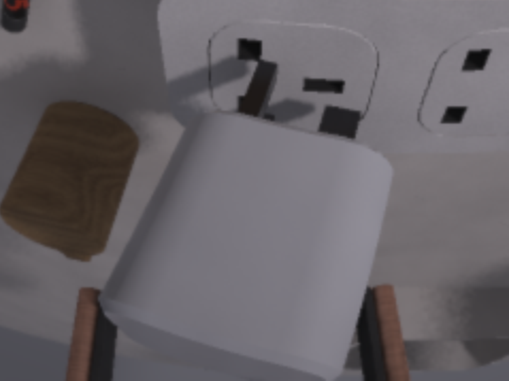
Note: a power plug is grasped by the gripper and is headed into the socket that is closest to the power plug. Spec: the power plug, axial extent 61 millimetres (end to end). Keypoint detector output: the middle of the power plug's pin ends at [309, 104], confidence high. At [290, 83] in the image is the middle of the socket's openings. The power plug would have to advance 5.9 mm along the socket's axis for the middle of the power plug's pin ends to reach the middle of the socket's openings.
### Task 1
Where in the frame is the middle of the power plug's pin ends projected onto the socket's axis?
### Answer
[288, 103]

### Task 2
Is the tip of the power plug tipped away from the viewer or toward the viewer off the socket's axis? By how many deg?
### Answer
3 degrees toward

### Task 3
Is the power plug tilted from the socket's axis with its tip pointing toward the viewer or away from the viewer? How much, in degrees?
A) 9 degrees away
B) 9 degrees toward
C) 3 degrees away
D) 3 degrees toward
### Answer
D

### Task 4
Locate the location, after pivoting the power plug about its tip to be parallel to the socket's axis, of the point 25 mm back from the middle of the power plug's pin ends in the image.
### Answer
[299, 202]

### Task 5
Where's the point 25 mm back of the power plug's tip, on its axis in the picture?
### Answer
[277, 201]

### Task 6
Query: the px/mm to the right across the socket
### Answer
4.4

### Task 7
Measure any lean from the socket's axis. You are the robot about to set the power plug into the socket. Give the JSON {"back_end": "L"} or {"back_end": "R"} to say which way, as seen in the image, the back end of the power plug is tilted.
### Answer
{"back_end": "L"}

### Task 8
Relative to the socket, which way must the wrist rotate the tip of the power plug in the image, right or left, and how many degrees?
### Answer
Left, 10 degrees

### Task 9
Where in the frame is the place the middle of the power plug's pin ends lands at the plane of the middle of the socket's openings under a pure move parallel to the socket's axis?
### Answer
[311, 84]
